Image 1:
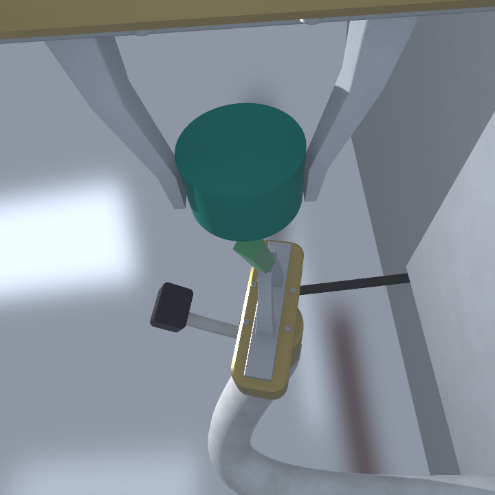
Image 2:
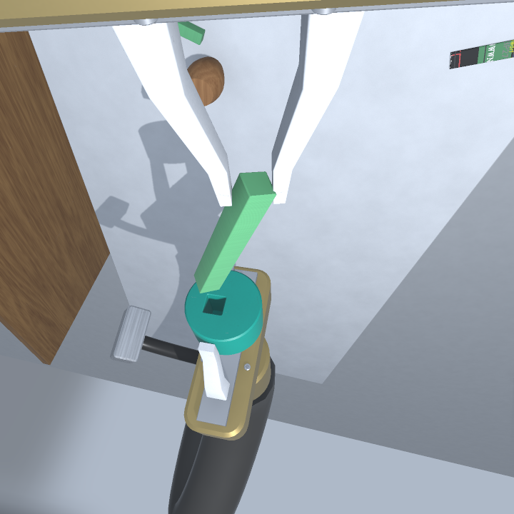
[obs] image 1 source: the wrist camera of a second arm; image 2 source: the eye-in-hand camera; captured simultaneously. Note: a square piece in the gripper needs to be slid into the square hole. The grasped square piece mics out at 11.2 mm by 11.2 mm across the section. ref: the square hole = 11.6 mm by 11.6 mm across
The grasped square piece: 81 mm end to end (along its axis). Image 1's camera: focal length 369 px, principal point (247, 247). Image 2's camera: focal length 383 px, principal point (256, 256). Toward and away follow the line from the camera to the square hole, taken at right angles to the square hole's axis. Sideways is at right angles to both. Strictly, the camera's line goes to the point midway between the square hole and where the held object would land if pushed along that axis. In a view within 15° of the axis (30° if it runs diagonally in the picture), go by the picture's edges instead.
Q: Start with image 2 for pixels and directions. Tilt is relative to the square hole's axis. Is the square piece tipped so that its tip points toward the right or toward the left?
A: Its tip points toward the left.
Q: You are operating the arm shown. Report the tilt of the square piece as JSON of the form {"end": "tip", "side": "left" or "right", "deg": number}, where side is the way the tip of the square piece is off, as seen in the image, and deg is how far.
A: {"end": "tip", "side": "left", "deg": 21}
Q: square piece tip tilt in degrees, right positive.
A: -21
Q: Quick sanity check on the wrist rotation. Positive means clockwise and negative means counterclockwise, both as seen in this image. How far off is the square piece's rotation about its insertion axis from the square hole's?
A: -32°
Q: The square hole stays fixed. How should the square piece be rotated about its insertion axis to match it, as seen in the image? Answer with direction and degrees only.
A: clockwise 32 degrees
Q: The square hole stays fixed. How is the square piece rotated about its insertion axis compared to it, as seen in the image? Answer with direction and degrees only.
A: counterclockwise 32 degrees
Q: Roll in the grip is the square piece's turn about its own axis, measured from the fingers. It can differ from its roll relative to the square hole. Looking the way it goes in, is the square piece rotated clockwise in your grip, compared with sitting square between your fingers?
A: No
